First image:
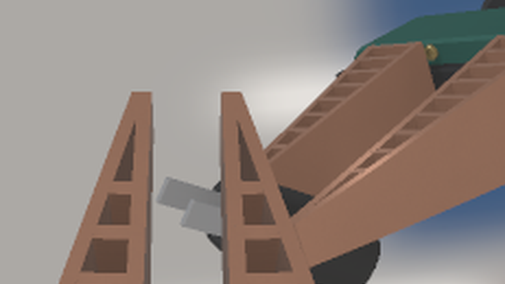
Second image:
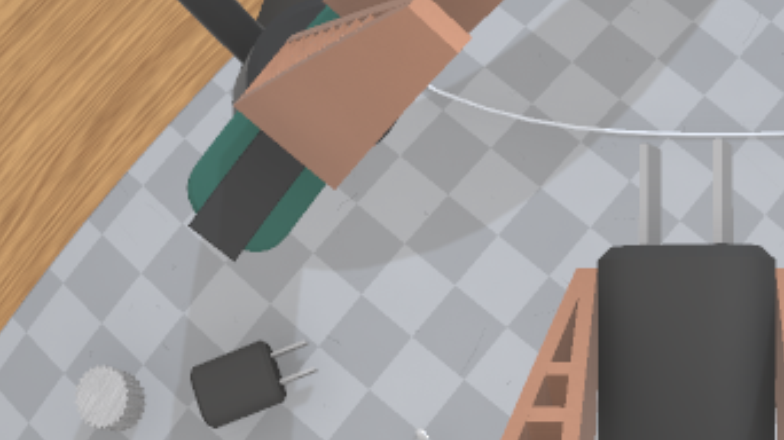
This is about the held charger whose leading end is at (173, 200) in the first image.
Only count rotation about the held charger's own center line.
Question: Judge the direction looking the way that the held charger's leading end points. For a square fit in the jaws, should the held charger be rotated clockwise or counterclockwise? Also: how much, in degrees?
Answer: 19° clockwise

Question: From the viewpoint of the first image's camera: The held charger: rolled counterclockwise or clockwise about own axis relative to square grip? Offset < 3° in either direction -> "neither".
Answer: Clockwise

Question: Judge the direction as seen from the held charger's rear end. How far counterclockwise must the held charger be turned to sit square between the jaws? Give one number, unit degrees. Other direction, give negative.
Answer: -19
